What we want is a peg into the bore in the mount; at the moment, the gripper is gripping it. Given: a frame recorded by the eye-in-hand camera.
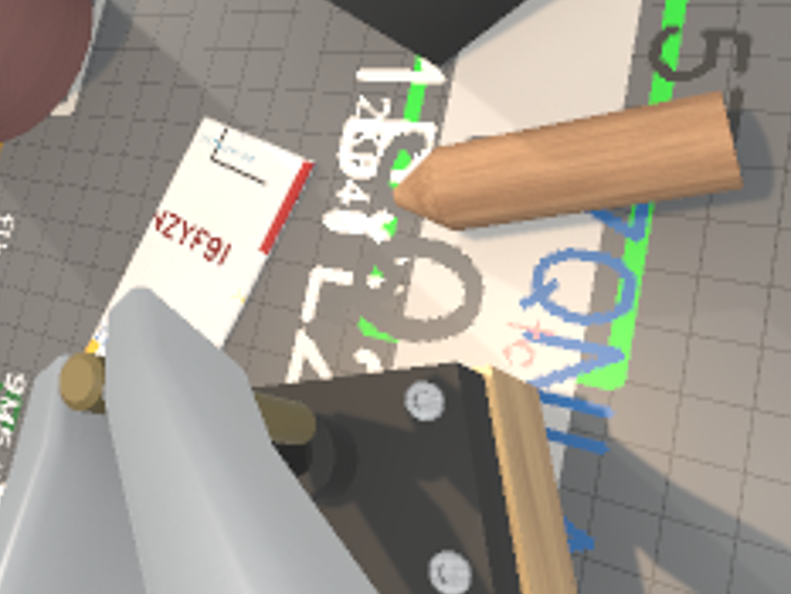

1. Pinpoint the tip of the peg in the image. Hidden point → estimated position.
(299,424)

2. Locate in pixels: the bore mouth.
(291,453)

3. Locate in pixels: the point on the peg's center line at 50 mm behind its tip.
(109,386)

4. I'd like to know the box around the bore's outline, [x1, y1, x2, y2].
[270, 429, 312, 477]

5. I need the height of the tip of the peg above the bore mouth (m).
0.000 m

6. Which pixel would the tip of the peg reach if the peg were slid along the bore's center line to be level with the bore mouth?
(299,424)

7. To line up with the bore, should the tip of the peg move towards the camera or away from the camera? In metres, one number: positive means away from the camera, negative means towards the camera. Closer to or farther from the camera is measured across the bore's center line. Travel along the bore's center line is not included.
0.001

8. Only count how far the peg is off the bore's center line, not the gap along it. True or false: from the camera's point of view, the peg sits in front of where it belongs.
True
